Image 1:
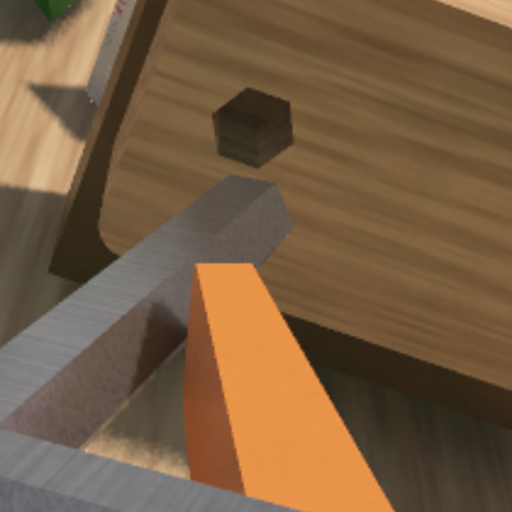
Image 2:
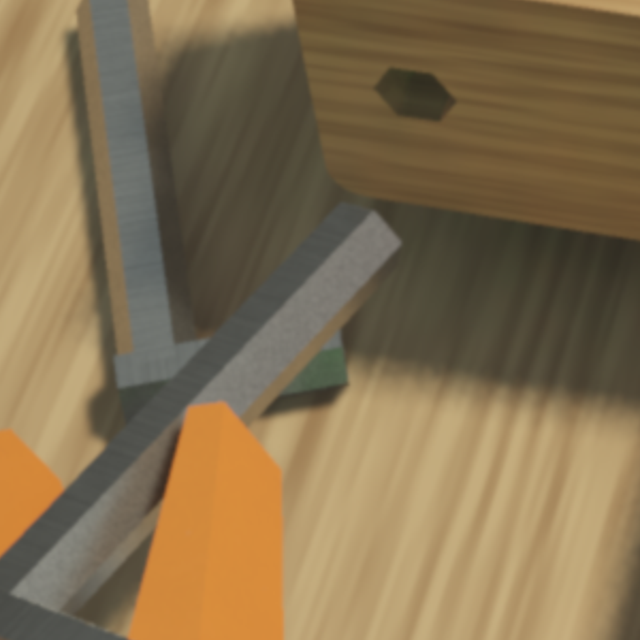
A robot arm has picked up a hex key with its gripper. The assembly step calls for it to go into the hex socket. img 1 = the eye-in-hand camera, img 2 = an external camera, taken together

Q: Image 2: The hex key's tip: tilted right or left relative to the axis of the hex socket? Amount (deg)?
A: Right, 21 deg

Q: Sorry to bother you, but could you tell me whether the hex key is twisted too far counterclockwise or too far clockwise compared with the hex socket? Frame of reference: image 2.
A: Counterclockwise

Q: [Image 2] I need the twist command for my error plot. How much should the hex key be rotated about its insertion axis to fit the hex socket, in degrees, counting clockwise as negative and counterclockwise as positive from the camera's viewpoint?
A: -17°

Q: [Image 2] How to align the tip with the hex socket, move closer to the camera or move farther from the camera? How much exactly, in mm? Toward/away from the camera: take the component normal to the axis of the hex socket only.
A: Closer, 1.5 mm

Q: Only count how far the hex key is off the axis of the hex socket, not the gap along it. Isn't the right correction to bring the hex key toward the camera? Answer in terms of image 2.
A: Yes
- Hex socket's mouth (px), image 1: (253, 128)
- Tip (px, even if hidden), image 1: (248, 217)
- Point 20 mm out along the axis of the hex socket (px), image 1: (255, 216)
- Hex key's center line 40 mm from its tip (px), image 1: (77, 371)
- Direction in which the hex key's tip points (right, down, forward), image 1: [0.43, -0.39, 0.81]
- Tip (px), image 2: (372, 231)
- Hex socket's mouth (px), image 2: (415, 94)
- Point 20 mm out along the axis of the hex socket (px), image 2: (363, 242)
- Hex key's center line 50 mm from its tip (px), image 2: (54, 567)
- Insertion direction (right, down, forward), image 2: [0.20, -0.80, 0.56]
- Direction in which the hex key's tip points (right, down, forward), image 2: [0.53, -0.65, 0.54]
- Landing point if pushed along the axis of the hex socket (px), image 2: (416, 104)
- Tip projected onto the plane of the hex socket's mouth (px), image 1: (247, 142)
